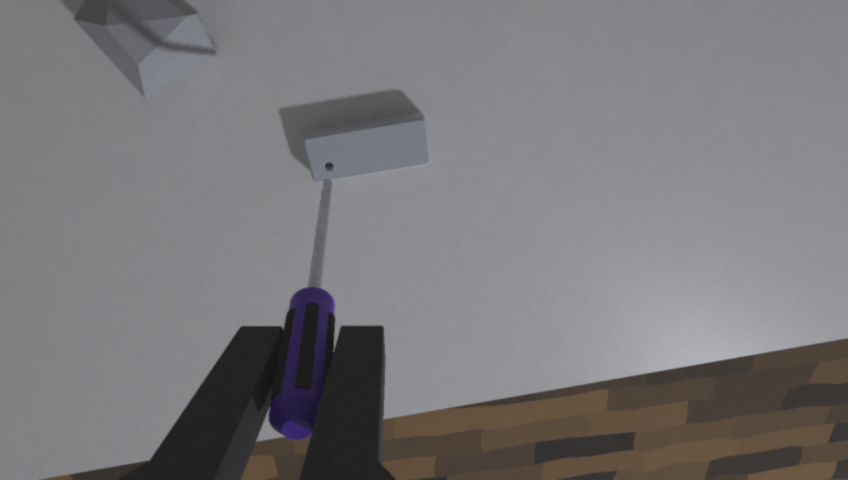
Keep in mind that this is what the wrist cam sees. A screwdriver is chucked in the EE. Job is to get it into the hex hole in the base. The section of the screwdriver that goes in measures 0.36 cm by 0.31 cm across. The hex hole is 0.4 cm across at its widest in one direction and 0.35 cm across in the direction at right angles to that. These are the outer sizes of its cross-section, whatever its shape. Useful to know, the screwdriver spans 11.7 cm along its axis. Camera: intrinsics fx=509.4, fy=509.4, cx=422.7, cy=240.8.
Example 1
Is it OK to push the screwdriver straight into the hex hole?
No. Tilt the screwdriver's tail end 2 deg to the left, pivoting on its tip. Shift the screwdriver 0.9 mm to the left and 2.7 mm away from the viewer. Then push it straight in.
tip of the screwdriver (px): [327, 182]
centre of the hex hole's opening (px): [328, 166]
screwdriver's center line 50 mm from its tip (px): [319, 247]
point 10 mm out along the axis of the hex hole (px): [326, 174]
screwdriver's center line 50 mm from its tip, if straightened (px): [314, 244]
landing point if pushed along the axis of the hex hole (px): [332, 161]
